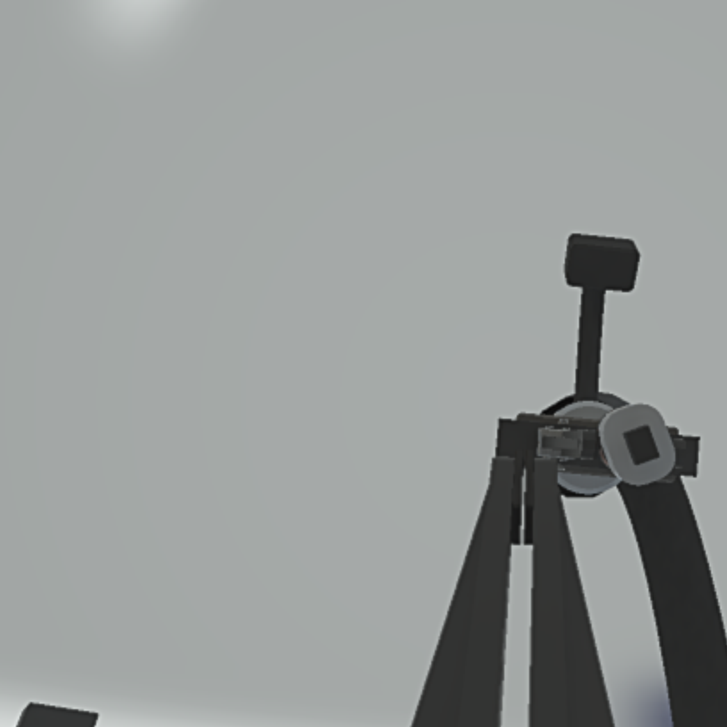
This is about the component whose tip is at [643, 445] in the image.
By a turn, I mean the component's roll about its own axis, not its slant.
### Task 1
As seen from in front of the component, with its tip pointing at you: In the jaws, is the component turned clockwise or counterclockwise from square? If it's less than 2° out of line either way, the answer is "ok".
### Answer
Counterclockwise
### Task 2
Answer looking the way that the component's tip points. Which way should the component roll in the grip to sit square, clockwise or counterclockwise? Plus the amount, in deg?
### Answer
Counterclockwise, 25°
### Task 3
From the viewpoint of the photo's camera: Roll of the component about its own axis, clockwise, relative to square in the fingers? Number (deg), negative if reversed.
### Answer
-25
